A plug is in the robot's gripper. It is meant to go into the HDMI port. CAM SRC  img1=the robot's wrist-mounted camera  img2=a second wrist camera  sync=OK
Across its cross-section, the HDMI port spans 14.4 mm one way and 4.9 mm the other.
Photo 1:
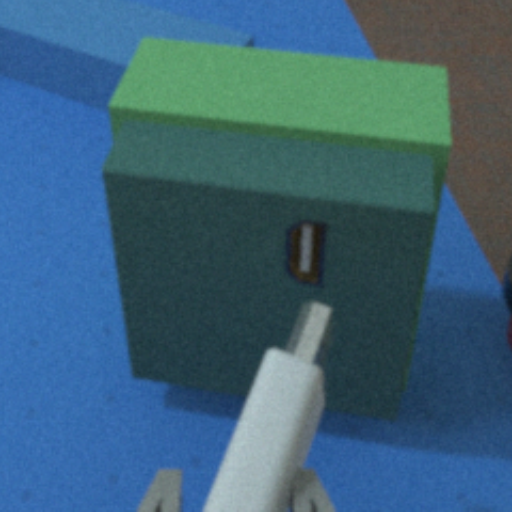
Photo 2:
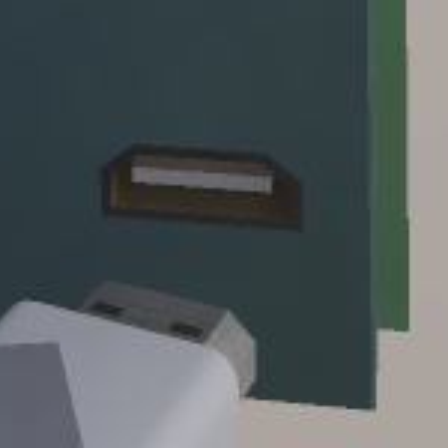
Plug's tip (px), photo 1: (318, 320)
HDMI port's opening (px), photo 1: (305, 253)
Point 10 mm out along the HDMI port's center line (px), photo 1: (298, 304)
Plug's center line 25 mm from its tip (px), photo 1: (255, 490)
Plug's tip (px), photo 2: (166, 323)
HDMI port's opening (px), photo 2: (200, 186)
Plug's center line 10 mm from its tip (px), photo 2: (114, 390)
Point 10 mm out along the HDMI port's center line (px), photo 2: (187, 274)
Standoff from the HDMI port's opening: 11.2 mm
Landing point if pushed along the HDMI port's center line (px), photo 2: (183, 221)
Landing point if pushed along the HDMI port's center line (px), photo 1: (324, 262)
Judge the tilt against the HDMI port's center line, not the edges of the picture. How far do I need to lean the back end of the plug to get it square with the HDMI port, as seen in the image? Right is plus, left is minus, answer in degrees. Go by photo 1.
13°
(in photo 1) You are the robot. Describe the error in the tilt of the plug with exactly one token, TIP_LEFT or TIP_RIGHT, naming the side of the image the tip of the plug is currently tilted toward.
TIP_RIGHT
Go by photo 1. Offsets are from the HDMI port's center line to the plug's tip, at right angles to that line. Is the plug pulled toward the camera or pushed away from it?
pushed
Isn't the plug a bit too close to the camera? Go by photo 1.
No
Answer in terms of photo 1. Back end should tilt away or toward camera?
toward
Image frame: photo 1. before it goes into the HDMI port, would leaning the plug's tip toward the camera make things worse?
yes
